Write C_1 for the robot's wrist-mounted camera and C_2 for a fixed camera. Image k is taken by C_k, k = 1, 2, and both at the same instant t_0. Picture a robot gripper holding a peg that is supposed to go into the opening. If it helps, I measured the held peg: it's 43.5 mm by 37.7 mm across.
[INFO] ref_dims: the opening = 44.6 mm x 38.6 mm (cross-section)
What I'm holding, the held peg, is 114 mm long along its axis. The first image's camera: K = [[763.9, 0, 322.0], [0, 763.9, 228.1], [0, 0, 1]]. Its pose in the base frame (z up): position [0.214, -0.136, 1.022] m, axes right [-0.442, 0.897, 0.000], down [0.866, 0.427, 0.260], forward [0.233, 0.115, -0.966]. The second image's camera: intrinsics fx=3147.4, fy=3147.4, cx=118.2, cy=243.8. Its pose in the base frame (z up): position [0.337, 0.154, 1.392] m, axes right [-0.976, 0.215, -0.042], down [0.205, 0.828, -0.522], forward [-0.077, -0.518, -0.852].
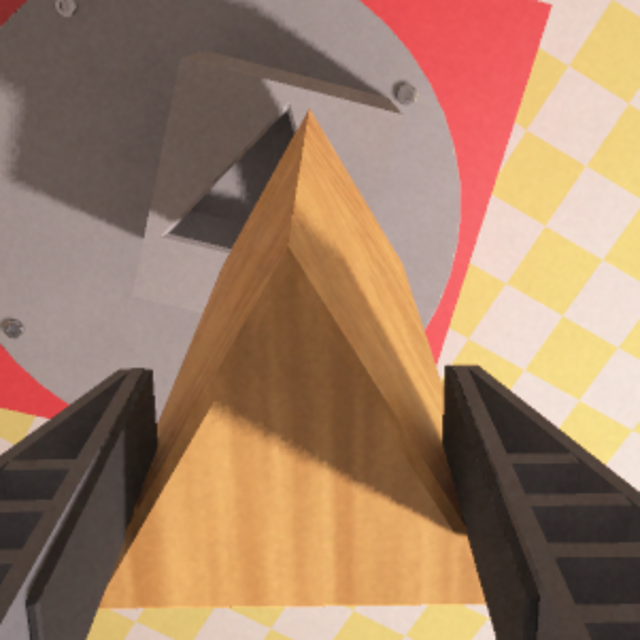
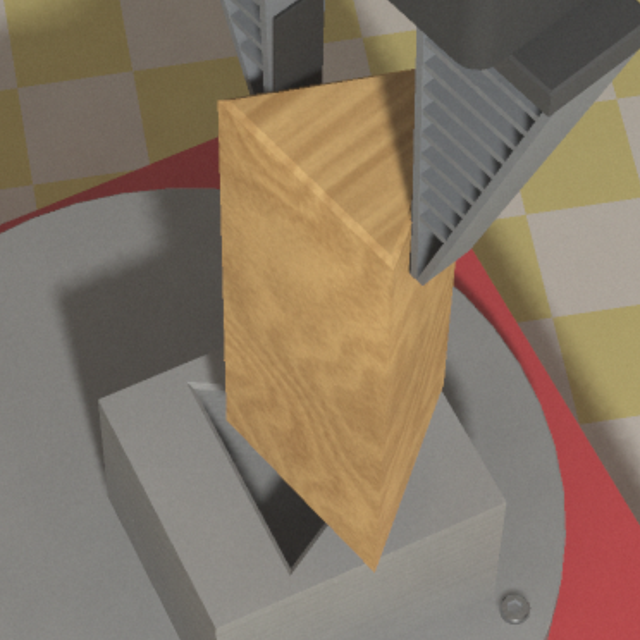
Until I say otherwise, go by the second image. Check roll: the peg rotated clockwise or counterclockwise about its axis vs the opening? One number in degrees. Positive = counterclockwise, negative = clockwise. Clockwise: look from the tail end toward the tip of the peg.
15
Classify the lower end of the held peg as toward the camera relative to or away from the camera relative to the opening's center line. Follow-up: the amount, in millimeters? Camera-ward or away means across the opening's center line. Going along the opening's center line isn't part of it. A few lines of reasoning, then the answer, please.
The second image: tip at [348, 460], opening at [299, 450]
The first image: tip at [311, 213], opening at [263, 208]
Let g be the gap along the axis, d the offset away from the second image's camera, and s the offset to the right in the second image
s ≈ 9.6 mm
In the second image it looks -1.8 mm out along the axis: 0.46 g + 0.89 d - 0.01 s = -1.8
In the first image it looks 11.2 mm across the axis (right is positive): -0.92 d + 0.4 s = 11.2
Solving: g = 11.8 mm, d = -8.0 mm
=> Toward, 8.0 mm
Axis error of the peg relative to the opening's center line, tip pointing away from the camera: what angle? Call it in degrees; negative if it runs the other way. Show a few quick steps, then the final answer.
If it were straight, the peg would be seen about 28° from end-on
It's seen about 28° from end-on
Its tail end leans 28 - 28 = 0°
=> 0
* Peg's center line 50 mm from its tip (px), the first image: [307, 281]
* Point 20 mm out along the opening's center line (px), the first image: [256, 228]
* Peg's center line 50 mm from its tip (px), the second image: [353, 332]
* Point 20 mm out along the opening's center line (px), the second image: [300, 402]
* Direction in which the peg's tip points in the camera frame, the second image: [0.04, 0.52, 0.85]
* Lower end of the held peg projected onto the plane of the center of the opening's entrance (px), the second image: [346, 488]
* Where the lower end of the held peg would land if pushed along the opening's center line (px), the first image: [312, 201]
